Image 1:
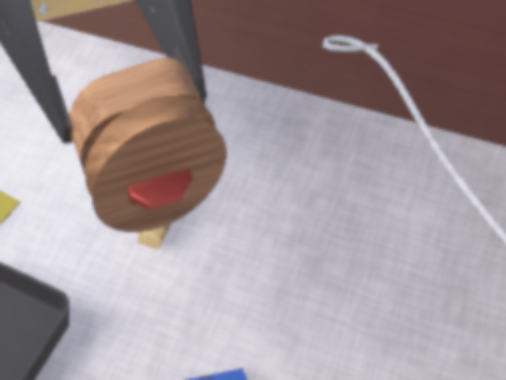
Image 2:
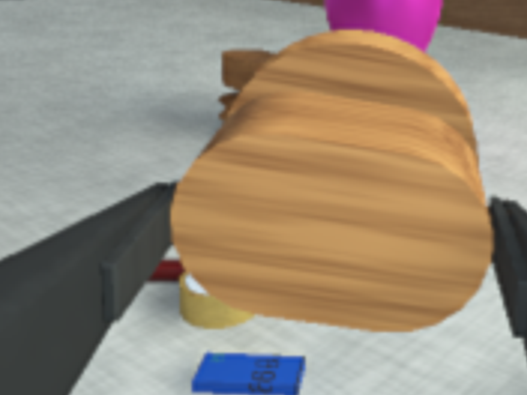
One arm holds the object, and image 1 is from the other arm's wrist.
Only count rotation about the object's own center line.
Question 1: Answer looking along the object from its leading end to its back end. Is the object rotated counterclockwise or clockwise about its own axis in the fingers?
counterclockwise
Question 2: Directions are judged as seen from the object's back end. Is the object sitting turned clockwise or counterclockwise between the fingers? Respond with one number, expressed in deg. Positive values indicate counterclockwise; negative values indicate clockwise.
-5.7
